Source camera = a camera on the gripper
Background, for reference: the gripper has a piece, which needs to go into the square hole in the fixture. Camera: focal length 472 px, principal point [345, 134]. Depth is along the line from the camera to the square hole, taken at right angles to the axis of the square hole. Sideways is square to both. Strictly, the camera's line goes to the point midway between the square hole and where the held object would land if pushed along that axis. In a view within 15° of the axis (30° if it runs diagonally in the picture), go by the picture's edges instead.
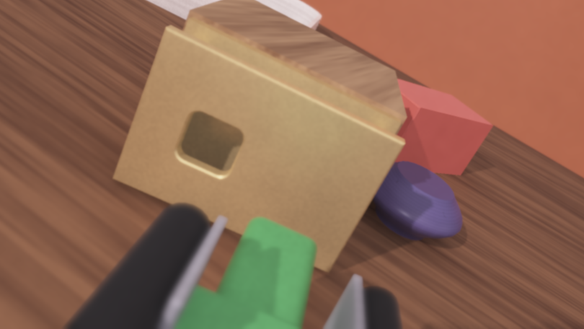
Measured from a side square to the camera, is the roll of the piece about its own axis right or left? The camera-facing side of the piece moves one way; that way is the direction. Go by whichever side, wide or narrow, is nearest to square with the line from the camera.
right

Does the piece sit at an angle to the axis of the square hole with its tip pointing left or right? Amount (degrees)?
0.8° right

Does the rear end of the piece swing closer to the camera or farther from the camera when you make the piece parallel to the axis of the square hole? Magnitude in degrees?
0.6° closer
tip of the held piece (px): [273, 255]
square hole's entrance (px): [209, 145]
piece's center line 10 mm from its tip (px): [258, 299]
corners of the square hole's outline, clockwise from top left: [192, 108], [246, 133], [225, 180], [173, 156]
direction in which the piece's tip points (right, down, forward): [0.06, -0.36, 0.93]
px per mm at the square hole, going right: 5.0
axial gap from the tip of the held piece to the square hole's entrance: 26.1 mm
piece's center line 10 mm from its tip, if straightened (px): [260, 299]
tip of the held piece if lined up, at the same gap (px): [156, 209]
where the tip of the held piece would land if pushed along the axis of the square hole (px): [296, 181]
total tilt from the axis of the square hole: 1.1°
